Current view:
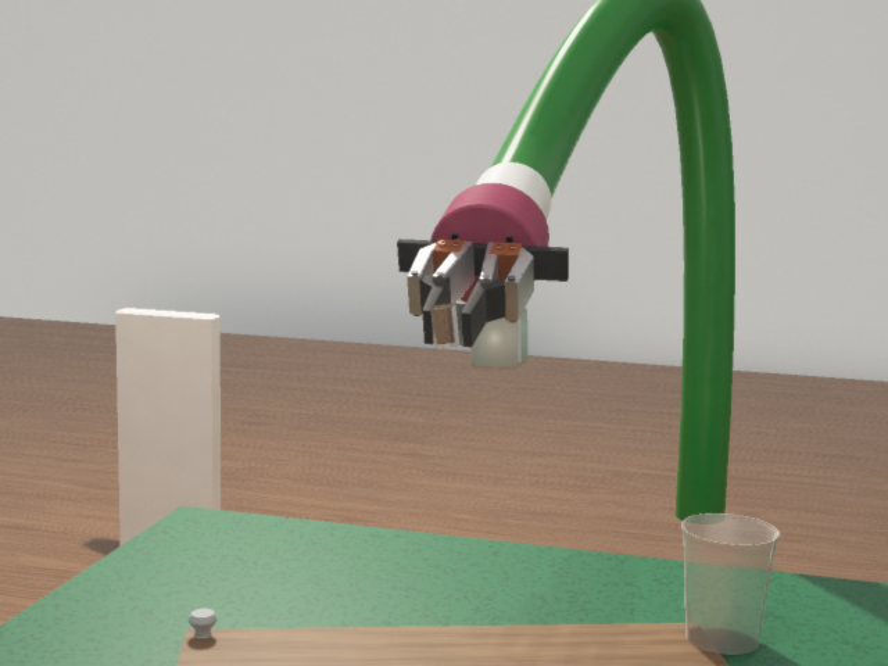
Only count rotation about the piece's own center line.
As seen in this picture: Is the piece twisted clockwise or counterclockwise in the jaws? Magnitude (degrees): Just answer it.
counterclockwise, 10.0°

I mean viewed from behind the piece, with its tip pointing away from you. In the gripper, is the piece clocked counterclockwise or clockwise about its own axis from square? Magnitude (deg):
clockwise, 10.0°
